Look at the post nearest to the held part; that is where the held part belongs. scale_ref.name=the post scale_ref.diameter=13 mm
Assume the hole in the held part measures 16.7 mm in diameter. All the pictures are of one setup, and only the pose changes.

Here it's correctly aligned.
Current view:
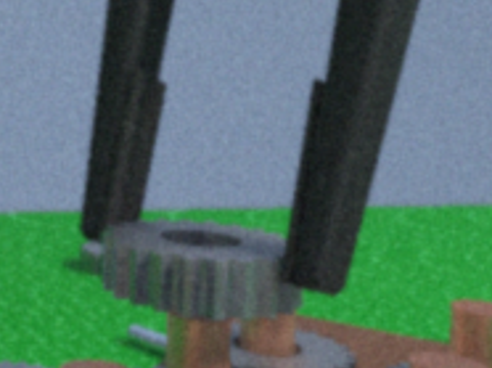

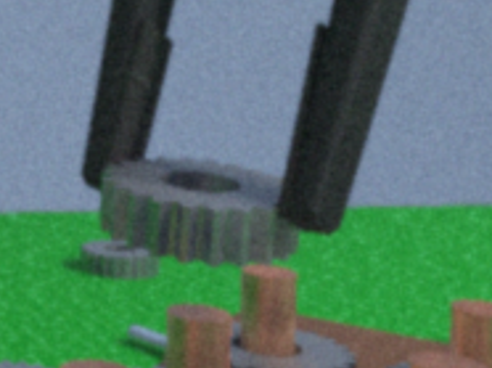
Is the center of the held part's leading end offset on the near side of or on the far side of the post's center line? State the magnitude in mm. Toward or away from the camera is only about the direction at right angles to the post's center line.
far side, 1.6 mm

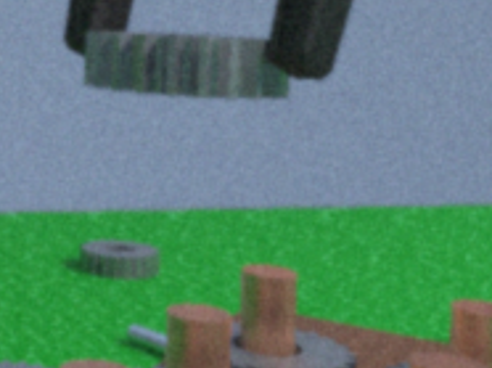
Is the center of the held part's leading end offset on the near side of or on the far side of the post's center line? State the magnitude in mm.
near side, 5.8 mm

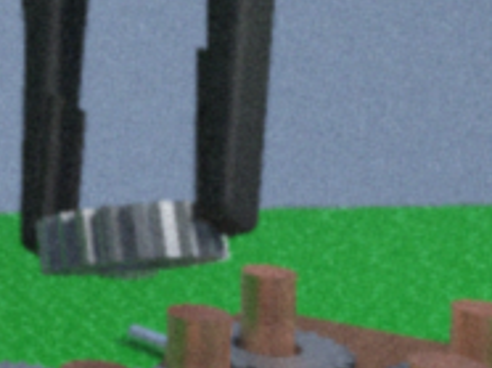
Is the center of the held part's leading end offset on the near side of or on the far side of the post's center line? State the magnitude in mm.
far side, 6.1 mm
